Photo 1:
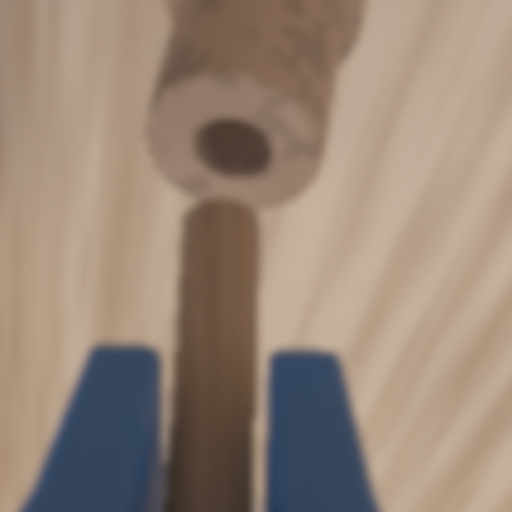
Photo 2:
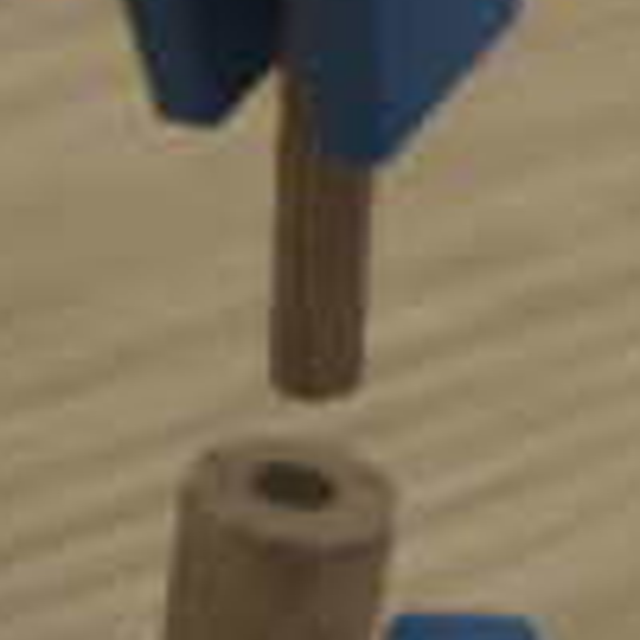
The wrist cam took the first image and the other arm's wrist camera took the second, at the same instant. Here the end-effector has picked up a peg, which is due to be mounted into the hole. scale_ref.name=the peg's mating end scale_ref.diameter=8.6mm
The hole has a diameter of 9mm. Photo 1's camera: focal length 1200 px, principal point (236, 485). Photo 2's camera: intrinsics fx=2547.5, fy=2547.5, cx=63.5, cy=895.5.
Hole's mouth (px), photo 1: (232, 149)
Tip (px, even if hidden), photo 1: (221, 221)
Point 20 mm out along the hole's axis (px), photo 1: (202, 283)
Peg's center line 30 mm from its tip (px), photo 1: (211, 450)
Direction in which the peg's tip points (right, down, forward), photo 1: [0.02, -0.86, 0.52]
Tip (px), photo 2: (315, 386)
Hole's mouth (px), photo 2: (292, 486)
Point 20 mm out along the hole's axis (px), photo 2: (325, 287)
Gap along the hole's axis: 10 mm
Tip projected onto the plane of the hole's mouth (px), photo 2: (299, 479)
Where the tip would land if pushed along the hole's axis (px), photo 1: (235, 159)
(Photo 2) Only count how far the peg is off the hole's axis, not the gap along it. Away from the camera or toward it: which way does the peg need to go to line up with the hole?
toward
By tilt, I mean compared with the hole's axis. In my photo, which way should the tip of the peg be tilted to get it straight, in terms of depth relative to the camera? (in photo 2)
Away from the camera
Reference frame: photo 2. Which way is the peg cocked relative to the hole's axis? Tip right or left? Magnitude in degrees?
Right, 6.6°
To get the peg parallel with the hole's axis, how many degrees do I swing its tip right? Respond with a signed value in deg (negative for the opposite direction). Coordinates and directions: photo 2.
-6.6
